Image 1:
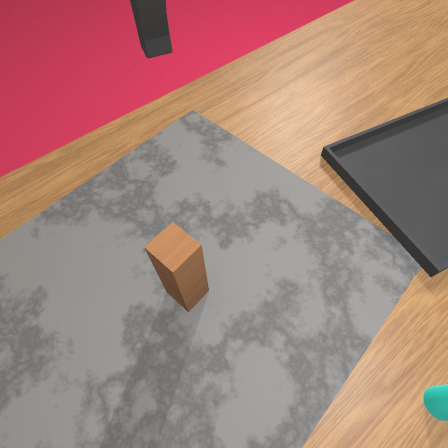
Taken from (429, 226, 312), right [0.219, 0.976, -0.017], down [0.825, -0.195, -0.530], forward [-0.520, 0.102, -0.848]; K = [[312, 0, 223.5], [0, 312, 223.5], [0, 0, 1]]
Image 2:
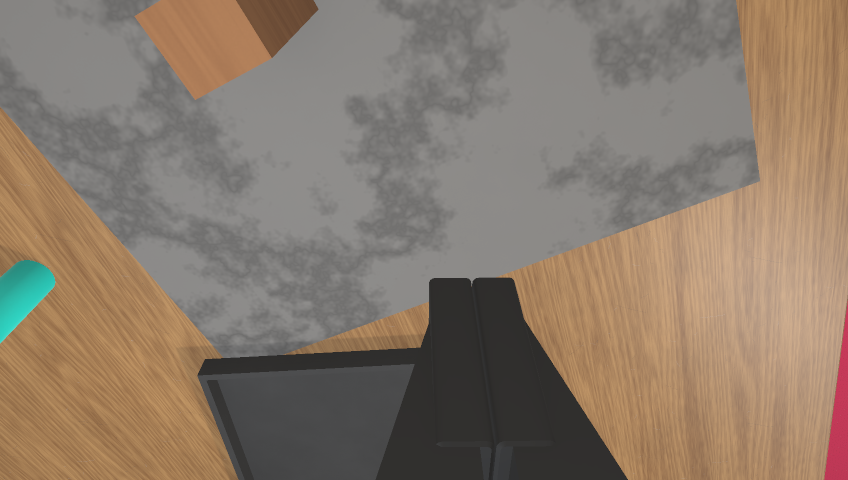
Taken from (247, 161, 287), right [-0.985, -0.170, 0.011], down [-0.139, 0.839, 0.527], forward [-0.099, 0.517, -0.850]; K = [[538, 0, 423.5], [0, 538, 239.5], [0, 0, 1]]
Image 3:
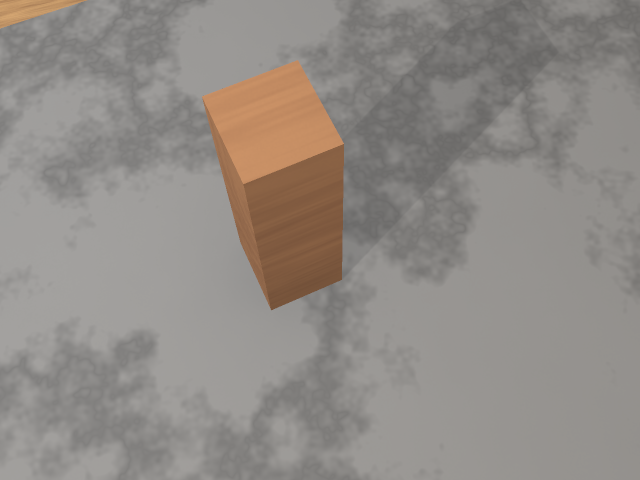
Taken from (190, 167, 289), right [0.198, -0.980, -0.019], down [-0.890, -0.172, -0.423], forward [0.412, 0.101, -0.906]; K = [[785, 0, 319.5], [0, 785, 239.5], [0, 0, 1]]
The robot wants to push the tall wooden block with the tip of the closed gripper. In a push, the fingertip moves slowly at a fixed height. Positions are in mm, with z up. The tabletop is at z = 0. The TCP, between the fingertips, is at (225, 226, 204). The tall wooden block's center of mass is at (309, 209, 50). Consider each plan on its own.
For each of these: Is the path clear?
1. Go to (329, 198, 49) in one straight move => No.
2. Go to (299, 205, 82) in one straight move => No.
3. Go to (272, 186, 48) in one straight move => Yes.
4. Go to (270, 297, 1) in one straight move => No.
